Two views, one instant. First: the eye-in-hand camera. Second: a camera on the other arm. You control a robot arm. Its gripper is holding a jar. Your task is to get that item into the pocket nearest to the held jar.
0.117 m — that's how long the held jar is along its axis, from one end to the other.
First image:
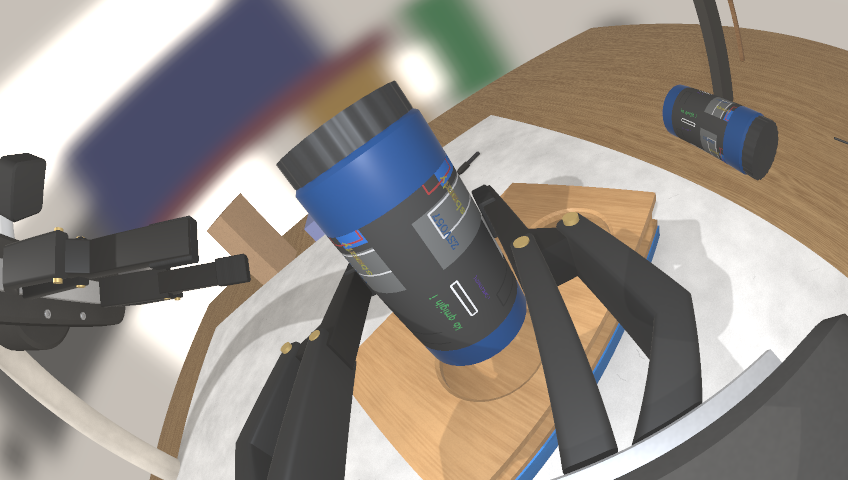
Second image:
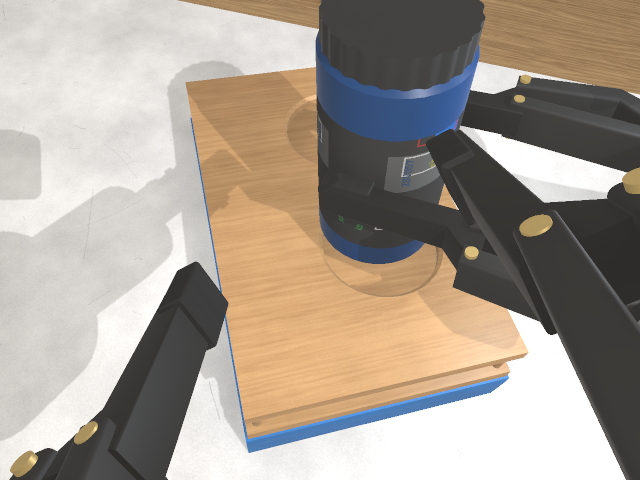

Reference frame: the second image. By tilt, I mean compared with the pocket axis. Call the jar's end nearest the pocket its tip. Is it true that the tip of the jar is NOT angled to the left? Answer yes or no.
yes
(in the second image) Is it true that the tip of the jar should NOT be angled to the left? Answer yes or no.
no
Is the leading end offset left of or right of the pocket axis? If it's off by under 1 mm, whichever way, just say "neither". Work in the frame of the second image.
Left
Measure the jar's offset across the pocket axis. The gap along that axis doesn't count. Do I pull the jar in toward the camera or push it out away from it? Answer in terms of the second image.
Pull it in toward the camera, 1 mm.
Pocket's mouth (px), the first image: (488, 345)
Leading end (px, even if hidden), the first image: (476, 320)
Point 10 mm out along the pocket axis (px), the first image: (482, 336)
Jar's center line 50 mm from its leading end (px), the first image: (427, 252)
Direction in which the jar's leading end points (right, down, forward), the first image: [0.52, 0.74, 0.43]
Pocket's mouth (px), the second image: (381, 241)
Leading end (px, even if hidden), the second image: (375, 218)
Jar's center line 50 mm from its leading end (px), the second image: (383, 149)
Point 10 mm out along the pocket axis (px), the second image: (384, 231)
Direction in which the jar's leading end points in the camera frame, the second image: [0.01, 0.56, 0.83]
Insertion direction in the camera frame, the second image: [-0.06, 0.57, 0.82]
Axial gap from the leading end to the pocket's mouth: 17 mm
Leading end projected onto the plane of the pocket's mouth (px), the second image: (370, 237)
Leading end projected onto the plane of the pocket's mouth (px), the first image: (487, 337)
